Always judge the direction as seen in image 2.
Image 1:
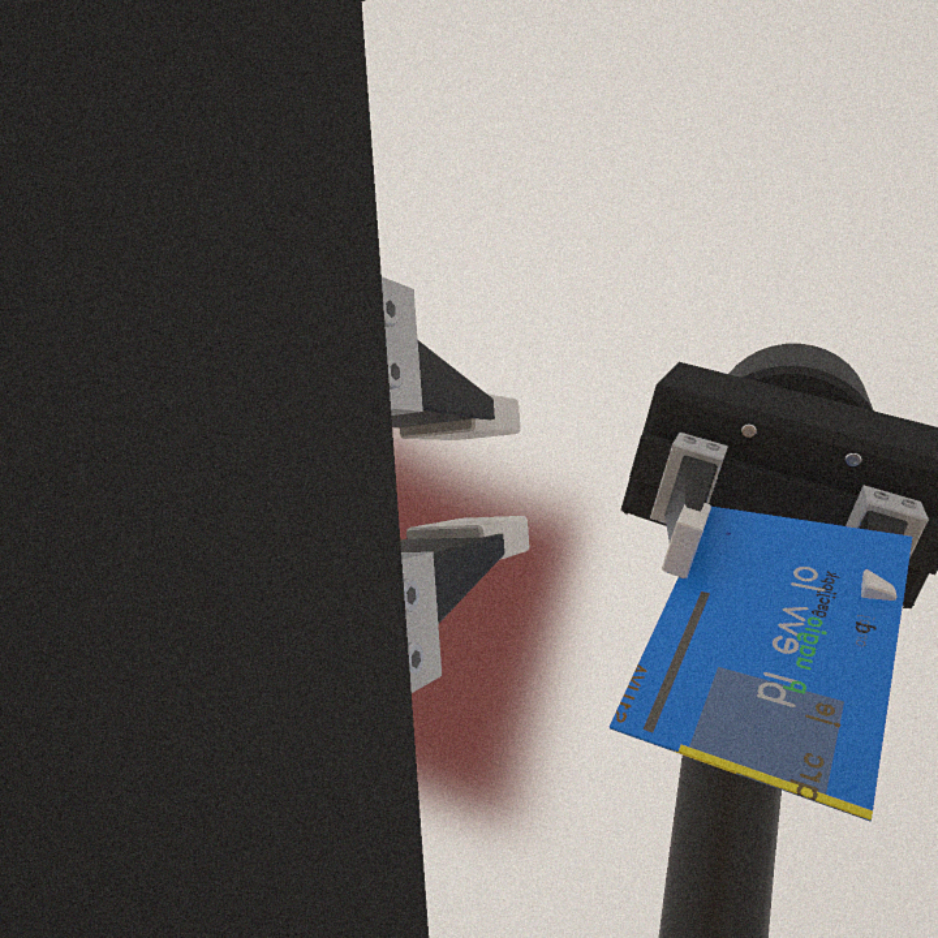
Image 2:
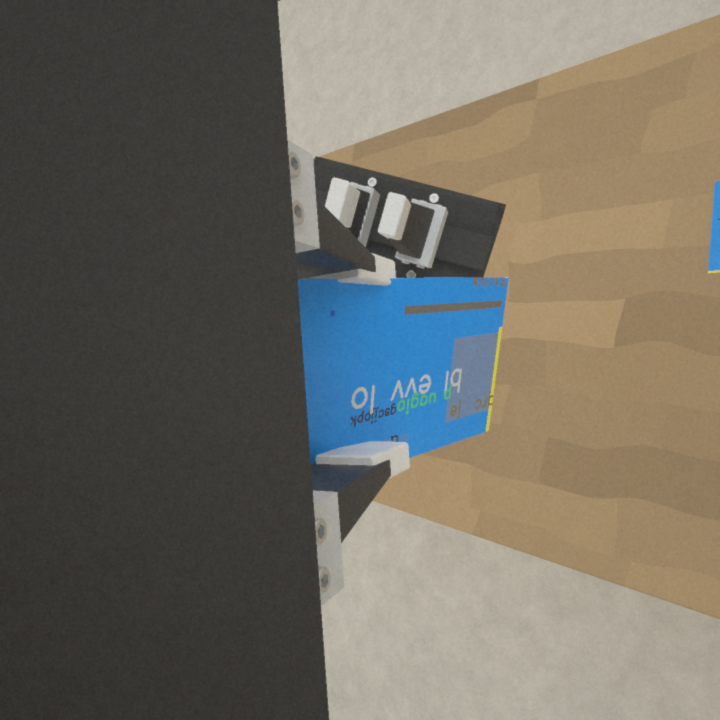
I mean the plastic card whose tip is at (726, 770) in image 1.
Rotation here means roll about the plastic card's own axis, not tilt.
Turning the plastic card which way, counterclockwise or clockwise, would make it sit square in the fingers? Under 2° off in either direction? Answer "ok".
Counterclockwise
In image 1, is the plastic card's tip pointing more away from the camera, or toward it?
Toward
